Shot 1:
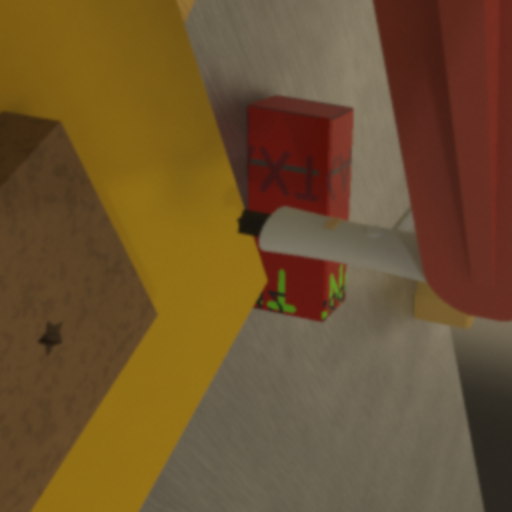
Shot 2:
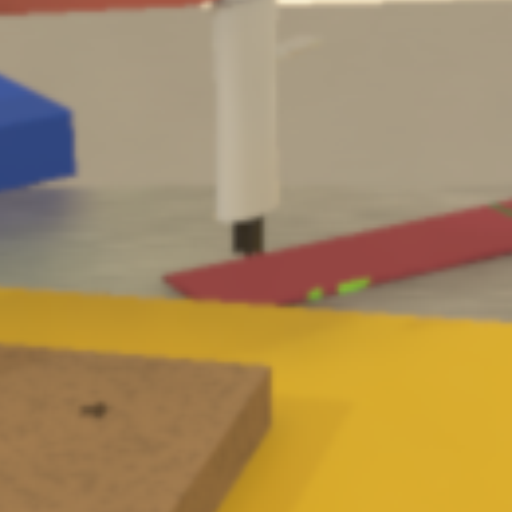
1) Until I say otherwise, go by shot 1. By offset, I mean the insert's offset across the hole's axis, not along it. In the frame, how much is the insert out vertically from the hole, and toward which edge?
20.1 mm, toward the top edge
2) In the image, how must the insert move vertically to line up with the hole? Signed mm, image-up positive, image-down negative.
-20.1 mm
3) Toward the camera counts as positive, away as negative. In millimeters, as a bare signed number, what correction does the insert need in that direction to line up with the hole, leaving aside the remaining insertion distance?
25.2
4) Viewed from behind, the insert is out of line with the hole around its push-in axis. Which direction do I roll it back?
Counterclockwise
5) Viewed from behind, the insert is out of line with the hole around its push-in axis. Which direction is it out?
Clockwise
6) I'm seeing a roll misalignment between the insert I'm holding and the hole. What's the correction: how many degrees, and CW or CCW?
21° CCW
